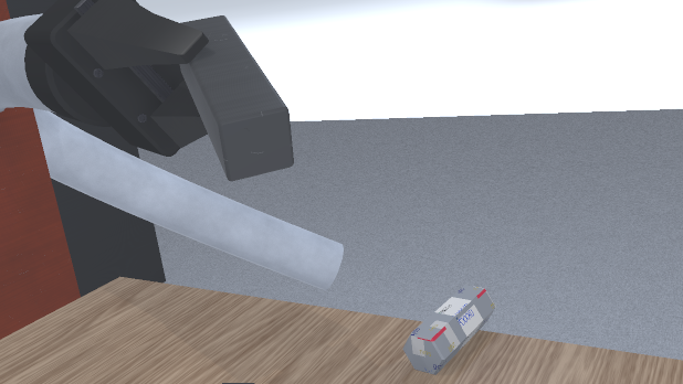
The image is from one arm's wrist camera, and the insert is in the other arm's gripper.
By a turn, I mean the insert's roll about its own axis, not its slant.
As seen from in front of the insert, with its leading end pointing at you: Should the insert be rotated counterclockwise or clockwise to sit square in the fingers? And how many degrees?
Counterclockwise, 28°
